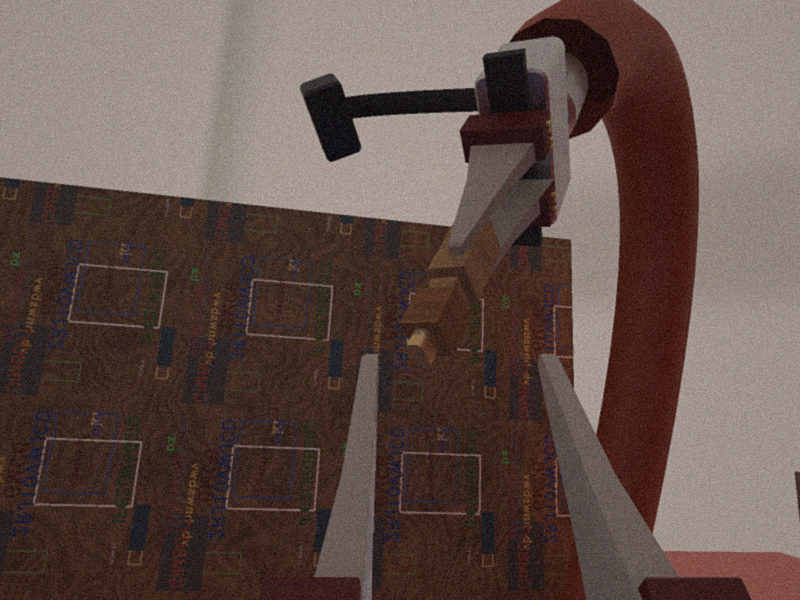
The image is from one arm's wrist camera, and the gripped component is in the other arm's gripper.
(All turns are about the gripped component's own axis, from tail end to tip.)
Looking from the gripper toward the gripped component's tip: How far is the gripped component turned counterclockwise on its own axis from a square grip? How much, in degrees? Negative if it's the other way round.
-10
